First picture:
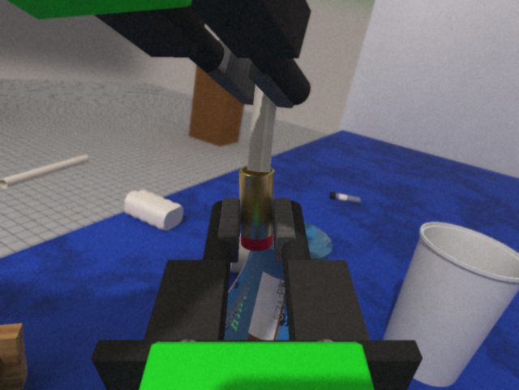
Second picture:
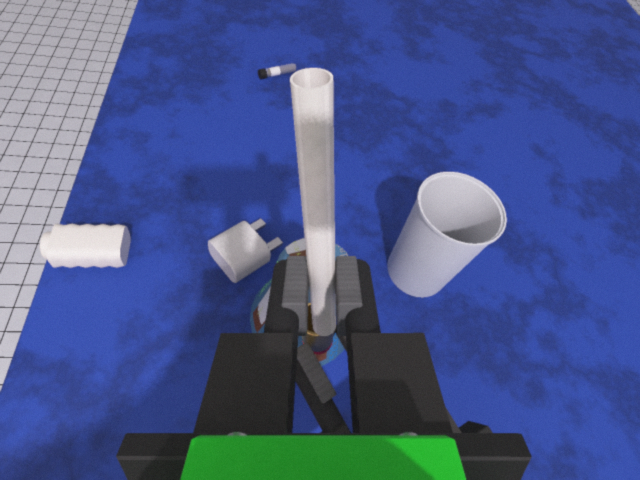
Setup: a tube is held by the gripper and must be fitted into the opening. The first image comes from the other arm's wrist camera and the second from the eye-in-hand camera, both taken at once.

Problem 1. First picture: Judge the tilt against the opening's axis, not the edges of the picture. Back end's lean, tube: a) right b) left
a

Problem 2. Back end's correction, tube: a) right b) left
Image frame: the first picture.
b

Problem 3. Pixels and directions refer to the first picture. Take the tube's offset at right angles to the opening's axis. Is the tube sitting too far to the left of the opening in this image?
No

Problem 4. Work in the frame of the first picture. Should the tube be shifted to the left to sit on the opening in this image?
Yes

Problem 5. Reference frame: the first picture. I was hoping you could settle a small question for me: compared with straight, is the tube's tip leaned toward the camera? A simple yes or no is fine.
Yes

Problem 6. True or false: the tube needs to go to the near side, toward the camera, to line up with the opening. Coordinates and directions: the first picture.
False

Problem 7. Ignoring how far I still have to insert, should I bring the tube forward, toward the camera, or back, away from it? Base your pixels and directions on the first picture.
I should bring it back.
